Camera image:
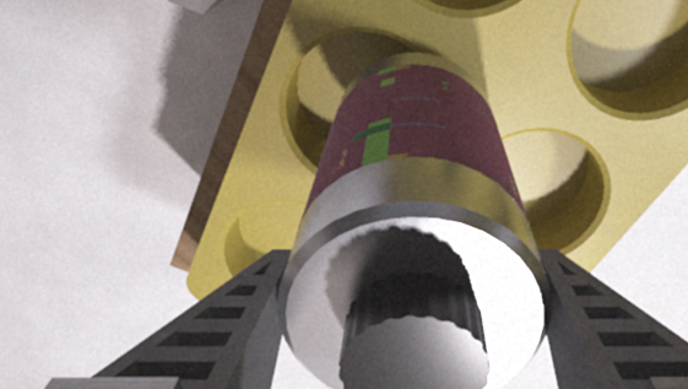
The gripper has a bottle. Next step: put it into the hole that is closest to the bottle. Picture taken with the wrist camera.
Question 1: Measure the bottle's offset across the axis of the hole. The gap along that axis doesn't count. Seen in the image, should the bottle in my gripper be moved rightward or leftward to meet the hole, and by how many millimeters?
Leftward, 17.1 mm
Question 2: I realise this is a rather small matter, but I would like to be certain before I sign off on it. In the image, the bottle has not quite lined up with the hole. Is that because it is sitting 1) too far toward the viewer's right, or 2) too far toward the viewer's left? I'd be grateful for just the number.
1
